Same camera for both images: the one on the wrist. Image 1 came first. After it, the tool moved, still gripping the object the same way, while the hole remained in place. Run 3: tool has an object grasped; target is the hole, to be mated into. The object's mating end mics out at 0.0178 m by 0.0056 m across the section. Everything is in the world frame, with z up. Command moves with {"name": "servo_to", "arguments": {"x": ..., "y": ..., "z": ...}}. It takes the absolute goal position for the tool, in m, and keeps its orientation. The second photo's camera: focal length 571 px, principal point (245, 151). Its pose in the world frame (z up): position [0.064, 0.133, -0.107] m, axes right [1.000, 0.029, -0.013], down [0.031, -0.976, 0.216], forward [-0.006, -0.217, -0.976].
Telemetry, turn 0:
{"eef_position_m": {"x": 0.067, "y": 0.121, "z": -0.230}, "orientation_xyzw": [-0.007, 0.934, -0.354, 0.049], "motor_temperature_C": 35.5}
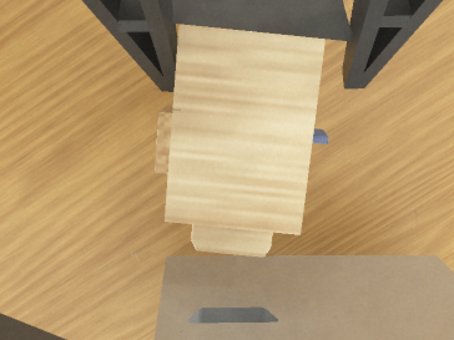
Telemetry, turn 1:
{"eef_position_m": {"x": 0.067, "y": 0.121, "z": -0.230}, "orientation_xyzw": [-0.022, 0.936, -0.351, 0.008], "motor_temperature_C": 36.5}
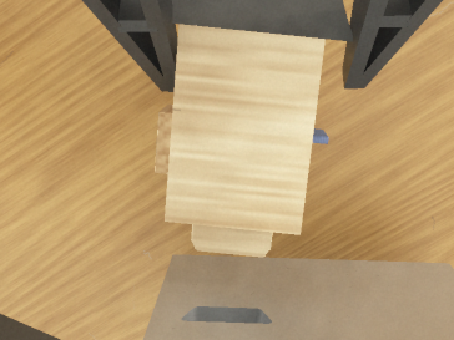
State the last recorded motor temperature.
36.5 C

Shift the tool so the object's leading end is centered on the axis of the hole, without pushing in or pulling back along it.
{"name": "servo_to", "arguments": {"x": 0.067, "y": 0.121, "z": -0.217}}
